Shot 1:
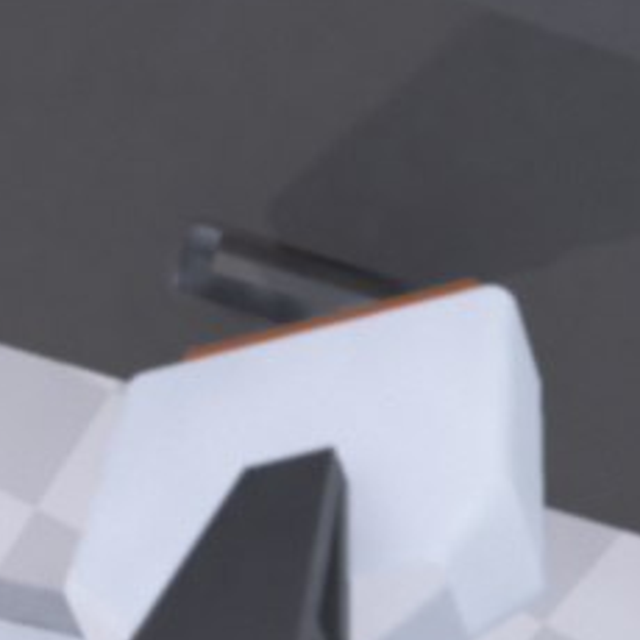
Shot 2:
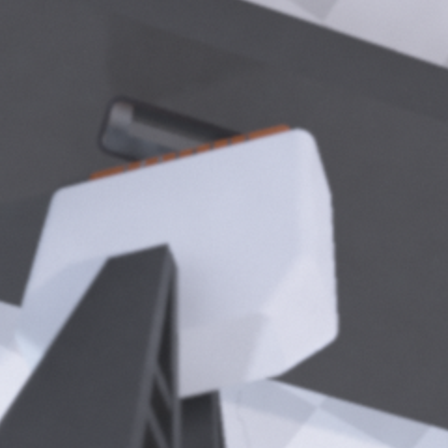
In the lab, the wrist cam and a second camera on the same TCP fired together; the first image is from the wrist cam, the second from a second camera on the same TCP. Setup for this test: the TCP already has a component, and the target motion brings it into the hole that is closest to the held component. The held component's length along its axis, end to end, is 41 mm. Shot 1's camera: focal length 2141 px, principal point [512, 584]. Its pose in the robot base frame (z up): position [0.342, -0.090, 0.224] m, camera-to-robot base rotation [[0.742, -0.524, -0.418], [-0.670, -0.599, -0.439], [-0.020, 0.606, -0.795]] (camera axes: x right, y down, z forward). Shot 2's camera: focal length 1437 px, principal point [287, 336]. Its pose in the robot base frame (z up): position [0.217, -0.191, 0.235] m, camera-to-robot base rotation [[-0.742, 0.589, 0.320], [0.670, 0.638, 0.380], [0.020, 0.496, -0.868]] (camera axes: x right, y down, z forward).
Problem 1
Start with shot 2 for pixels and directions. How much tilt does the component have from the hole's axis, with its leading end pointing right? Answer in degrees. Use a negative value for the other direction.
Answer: 1
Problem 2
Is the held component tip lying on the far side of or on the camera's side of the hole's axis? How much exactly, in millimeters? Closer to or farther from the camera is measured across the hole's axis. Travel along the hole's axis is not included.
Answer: 0 mm
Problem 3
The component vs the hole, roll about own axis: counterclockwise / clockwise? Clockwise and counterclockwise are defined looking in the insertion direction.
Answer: counterclockwise
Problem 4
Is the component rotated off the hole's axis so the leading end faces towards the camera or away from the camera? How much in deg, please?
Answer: towards, 4 degrees
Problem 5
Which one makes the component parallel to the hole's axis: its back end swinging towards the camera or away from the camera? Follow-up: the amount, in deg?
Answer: towards, 4 degrees
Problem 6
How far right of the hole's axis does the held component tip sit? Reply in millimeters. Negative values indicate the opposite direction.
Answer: -1
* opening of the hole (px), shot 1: [329, 302]
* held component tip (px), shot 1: [339, 347]
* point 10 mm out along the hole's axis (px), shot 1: [318, 365]
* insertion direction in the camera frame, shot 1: [0.02, -0.61, 0.80]
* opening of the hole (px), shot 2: [207, 154]
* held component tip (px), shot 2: [194, 171]
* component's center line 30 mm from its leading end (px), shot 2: [179, 303]
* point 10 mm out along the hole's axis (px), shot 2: [205, 187]
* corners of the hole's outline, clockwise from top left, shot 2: [115, 99], [312, 162], [295, 207], [101, 146]
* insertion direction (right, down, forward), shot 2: [-0.02, -0.50, 0.87]
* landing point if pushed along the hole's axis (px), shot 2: [196, 150]
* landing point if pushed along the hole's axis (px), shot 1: [345, 307]
